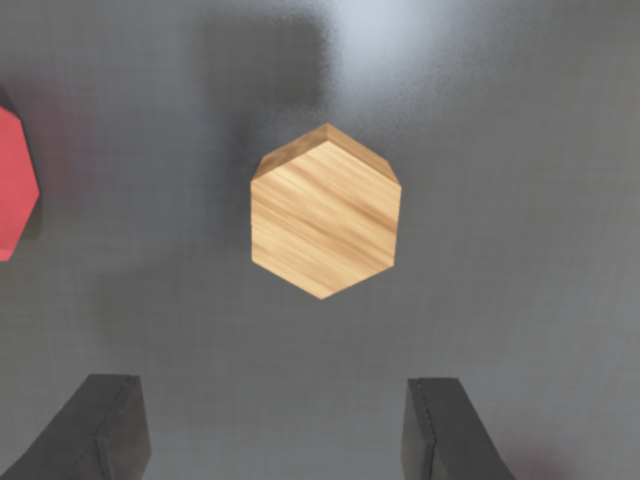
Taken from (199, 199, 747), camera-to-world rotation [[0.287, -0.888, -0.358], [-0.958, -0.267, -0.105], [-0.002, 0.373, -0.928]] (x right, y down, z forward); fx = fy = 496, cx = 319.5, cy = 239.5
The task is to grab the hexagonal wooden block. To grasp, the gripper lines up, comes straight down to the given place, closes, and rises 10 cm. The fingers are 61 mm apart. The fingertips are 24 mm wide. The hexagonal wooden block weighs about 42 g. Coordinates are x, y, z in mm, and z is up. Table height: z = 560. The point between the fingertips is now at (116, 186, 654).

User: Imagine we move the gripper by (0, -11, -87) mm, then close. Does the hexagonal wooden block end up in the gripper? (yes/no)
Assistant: no

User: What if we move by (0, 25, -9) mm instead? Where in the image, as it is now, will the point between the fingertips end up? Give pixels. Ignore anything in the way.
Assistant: (180, 369)

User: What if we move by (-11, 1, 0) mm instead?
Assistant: (261, 450)

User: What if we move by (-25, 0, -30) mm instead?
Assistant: (262, 411)

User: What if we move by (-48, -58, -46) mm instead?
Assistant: (405, 464)

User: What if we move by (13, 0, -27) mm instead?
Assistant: (295, 313)

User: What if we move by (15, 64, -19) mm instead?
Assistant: (46, 257)

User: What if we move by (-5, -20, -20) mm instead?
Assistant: (343, 395)

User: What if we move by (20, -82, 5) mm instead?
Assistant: (638, 448)
